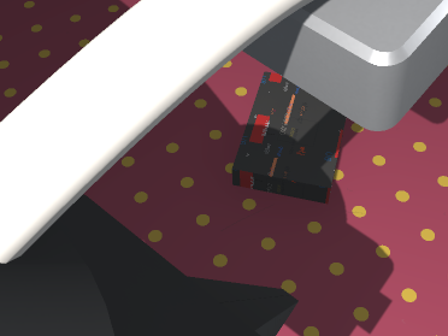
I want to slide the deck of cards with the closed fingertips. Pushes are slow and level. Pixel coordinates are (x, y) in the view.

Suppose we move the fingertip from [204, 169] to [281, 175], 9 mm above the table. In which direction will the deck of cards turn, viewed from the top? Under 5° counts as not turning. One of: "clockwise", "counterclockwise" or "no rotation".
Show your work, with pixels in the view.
In the view, it goes mostly right.
The center of mass is at [294, 134].
The push's line passes below the center of mass.
Pushing right, below the center of mass, turns it counterclockwise.
Answer: counterclockwise
